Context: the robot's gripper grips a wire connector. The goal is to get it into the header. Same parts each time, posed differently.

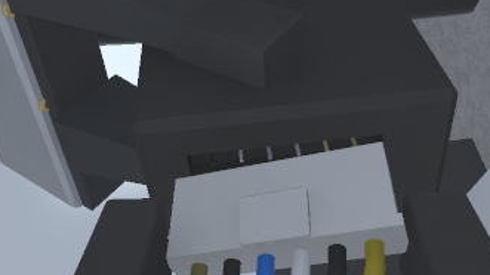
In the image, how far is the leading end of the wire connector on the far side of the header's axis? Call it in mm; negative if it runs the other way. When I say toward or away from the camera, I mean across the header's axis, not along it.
-6
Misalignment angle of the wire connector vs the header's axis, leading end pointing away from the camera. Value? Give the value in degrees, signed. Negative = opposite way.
-8
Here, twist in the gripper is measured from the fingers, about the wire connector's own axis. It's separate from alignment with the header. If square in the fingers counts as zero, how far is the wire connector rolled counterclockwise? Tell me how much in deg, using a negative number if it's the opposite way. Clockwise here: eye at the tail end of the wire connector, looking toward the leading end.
14
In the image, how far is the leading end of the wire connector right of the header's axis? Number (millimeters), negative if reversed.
-1
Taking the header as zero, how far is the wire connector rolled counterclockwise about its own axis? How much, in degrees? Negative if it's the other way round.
14
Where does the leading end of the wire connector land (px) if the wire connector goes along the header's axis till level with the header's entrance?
(274, 142)
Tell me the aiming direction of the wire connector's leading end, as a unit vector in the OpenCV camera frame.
[0.03, -0.71, 0.70]

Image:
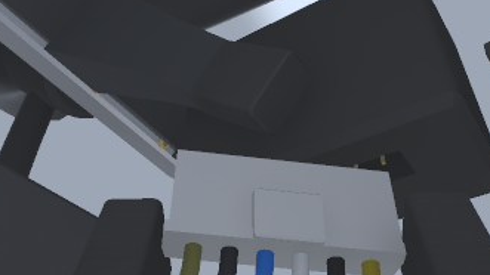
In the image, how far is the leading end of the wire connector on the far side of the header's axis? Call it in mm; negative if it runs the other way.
-16
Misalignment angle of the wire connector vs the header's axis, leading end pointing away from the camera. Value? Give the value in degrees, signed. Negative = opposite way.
0
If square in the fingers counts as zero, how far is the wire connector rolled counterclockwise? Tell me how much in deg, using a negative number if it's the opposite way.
-13
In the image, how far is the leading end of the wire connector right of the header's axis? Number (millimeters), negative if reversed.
-8
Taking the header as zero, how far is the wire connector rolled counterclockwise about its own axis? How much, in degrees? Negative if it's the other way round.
-42
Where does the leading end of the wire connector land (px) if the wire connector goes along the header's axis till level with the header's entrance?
(278, 145)
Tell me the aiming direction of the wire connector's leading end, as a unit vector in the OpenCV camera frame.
[0.03, -0.71, 0.70]

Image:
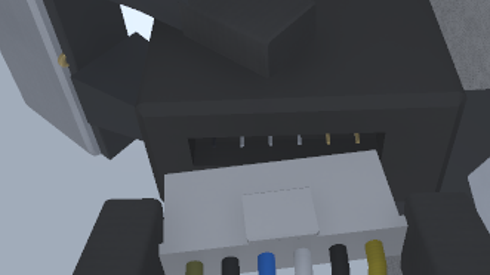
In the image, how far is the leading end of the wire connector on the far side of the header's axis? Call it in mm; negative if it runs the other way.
-5
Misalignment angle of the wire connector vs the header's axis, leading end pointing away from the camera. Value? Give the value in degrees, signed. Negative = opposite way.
1
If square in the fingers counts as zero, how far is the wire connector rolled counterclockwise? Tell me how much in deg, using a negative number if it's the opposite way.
0
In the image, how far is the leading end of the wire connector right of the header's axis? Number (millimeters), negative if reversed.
-3
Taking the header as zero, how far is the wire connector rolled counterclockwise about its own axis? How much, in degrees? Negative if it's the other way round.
0
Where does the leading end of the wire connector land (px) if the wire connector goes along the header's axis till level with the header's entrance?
(269, 134)
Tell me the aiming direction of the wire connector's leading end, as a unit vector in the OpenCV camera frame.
[-0.08, -0.67, 0.73]

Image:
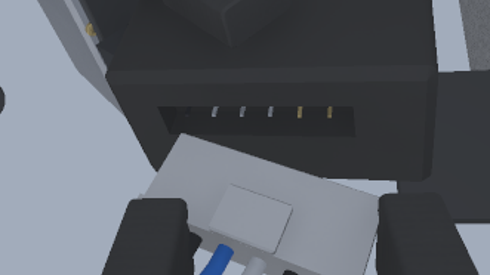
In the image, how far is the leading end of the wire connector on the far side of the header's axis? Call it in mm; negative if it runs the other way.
-1
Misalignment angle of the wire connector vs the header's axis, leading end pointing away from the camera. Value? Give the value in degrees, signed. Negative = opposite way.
-4
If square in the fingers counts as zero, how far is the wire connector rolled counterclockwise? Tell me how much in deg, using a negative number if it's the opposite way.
0
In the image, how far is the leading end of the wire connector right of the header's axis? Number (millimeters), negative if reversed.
6
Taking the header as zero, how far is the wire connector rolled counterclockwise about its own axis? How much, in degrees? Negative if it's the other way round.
-8
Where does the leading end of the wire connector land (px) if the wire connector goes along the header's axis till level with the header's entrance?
(285, 123)
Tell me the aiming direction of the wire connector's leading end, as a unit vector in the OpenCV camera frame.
[0.41, -0.71, 0.57]

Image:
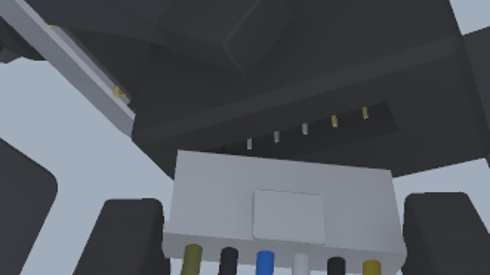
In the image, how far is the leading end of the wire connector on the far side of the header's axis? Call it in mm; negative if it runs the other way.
1
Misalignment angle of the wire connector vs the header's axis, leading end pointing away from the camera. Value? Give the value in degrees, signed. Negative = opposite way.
0
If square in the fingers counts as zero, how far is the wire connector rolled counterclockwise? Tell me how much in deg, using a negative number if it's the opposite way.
-11
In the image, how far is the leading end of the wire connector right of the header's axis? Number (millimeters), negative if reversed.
-2
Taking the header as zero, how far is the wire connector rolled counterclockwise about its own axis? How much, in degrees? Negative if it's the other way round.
-33
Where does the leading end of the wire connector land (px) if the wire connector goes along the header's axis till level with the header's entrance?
(280, 146)
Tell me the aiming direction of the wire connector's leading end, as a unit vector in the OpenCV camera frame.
[0.04, -0.73, 0.68]

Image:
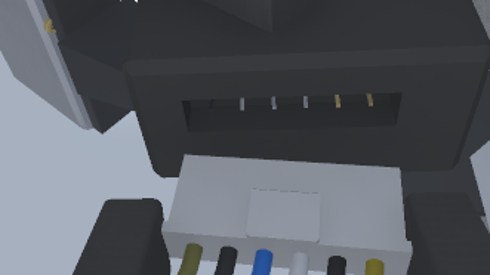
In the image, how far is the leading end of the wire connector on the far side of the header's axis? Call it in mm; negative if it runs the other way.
8
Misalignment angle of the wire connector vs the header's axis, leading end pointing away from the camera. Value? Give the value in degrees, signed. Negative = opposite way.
1
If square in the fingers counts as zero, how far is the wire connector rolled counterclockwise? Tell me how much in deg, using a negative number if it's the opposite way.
0
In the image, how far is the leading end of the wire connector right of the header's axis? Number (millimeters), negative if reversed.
-1
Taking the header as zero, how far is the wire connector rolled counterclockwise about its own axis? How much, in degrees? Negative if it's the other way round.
0
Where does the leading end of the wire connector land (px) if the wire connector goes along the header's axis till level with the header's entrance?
(287, 141)
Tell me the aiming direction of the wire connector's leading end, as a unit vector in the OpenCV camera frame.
[0.14, -0.70, 0.70]

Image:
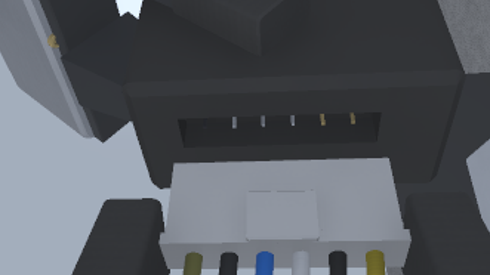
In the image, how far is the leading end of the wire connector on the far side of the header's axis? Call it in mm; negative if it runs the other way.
0
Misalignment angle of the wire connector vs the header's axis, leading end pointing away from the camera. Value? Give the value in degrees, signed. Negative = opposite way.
0
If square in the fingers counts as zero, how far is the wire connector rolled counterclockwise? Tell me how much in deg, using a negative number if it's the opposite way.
0
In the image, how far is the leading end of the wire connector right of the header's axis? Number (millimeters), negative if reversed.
0
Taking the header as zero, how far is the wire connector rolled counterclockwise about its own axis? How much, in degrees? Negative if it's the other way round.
0
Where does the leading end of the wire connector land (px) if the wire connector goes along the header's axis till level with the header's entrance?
(278, 130)
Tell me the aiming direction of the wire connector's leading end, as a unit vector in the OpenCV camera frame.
[0.03, -0.71, 0.70]

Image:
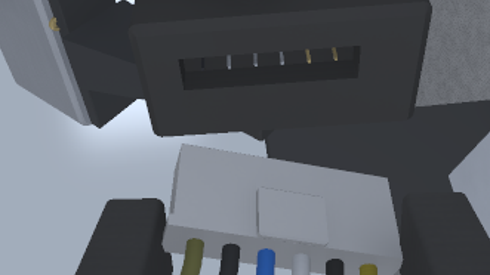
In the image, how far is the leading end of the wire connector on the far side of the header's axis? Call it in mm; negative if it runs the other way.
2
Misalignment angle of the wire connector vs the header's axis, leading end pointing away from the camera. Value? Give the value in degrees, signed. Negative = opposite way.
-4
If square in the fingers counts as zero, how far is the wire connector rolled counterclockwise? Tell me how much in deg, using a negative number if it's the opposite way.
-18
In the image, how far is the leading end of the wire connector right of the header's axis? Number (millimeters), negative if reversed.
0
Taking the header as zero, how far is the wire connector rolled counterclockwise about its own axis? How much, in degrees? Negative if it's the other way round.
-18
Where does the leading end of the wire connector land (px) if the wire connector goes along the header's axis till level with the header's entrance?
(270, 76)
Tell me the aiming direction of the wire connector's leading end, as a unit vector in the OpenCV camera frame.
[0.03, -0.71, 0.70]
